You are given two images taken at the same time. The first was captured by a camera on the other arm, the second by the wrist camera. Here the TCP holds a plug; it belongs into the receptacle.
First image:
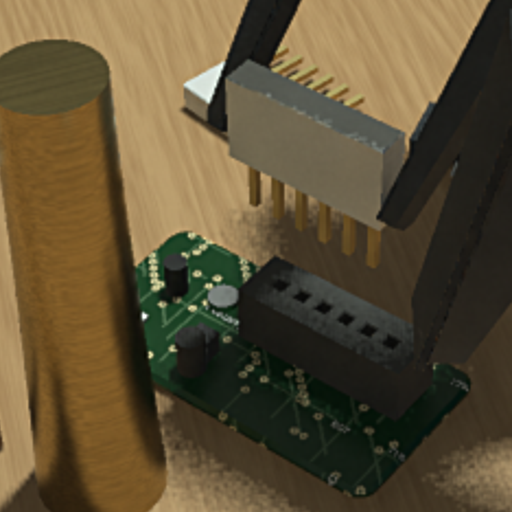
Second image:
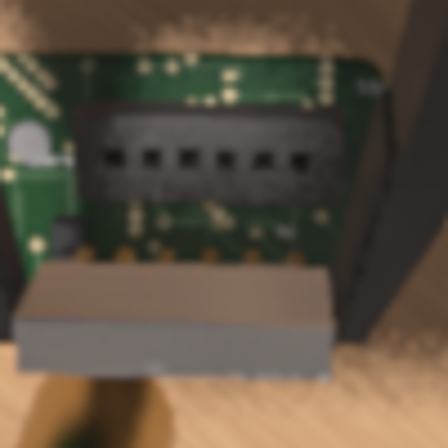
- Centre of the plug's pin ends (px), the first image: (313,233)
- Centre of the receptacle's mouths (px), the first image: (334,312)
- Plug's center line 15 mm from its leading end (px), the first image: (313,168)
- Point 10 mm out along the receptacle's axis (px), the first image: (335,273)
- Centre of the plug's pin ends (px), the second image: (189,256)
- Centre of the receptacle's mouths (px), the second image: (207,160)
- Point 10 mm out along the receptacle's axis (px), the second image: (202,176)
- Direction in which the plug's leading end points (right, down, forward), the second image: [0.07, -0.43, 0.90]
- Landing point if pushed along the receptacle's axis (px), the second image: (204,206)
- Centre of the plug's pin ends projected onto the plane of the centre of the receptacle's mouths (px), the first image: (312,331)
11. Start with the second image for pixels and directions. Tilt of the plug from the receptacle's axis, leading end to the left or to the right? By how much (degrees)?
1 degree left
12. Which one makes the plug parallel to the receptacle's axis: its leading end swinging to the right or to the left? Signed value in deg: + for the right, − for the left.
+1
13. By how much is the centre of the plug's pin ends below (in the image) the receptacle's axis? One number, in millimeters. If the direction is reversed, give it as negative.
+7
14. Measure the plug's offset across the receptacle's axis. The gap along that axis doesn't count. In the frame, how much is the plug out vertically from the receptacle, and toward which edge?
7 mm, toward the bottom edge
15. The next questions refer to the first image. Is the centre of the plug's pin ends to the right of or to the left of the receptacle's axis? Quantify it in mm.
4 mm left
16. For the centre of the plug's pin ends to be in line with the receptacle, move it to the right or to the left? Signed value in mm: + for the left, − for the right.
-4
